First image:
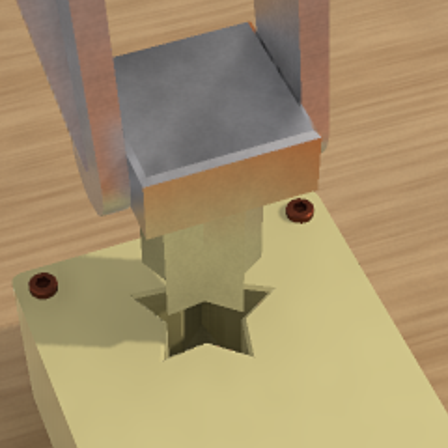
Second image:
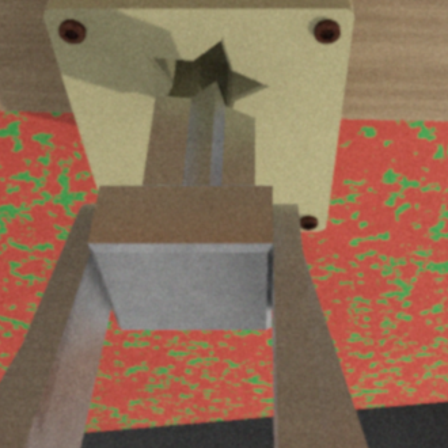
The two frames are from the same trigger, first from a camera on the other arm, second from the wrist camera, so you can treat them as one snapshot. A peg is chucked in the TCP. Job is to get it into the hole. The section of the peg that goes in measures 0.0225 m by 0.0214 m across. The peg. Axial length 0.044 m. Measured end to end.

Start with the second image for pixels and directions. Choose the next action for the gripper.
It's lined up and straight, so slide it straight in.
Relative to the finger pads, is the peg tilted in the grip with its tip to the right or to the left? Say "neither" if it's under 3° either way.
neither
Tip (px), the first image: [203, 274]
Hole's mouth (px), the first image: [203, 309]
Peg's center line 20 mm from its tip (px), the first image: [201, 199]
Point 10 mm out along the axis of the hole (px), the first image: [203, 275]
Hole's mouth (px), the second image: [205, 86]
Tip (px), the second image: [202, 118]
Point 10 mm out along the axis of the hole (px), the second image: [202, 117]
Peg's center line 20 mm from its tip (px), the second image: [196, 189]
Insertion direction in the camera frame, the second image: [0.00, -0.76, 0.65]
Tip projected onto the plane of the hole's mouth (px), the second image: [205, 86]
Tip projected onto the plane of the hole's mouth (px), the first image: [203, 309]
